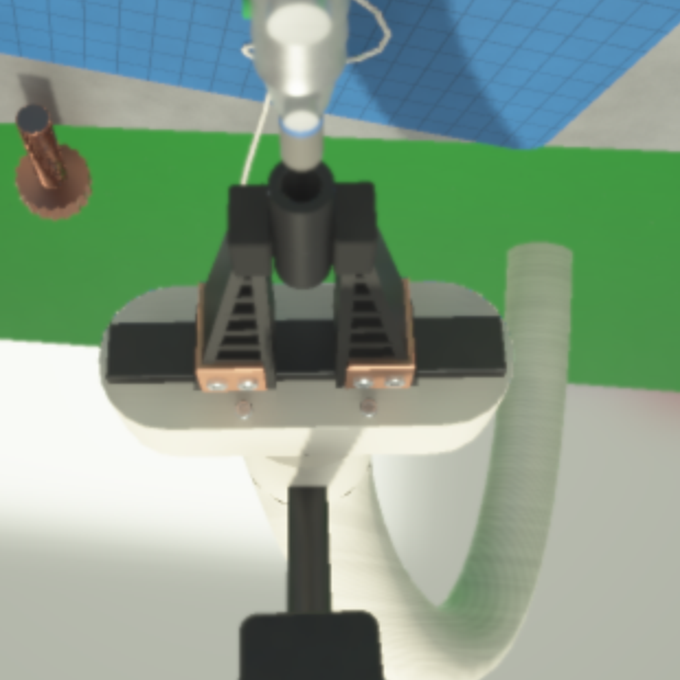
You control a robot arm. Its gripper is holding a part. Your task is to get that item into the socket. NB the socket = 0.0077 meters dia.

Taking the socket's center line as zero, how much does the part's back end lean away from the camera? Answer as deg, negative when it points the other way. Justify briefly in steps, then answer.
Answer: If it were straight, the part would be seen about 32° from end-on
It's seen about 32° from end-on
Its back end leans 32 - 32 = 0°
Final answer: 0
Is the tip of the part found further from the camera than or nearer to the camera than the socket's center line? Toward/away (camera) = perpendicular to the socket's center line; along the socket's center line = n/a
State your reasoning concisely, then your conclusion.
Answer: Tip at (301, 152), socket at (301, 183)
Gap along the axis ≈ 22.6 mm
Pushed straight in, it lands at (303, 219)
Its miss has a component of 35.7 px nearer to the camera
Scale that way ≈ 4.82 px/mm
Offset = 35.7 / 4.82 = 7.4 mm
Final answer: Nearer
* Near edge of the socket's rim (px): (301, 202)
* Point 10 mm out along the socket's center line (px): (300, 154)
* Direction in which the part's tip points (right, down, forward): [0.03, 0.40, 0.92]
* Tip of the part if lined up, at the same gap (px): (299, 113)
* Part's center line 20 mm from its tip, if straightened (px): (300, 76)
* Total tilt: 0 degrees
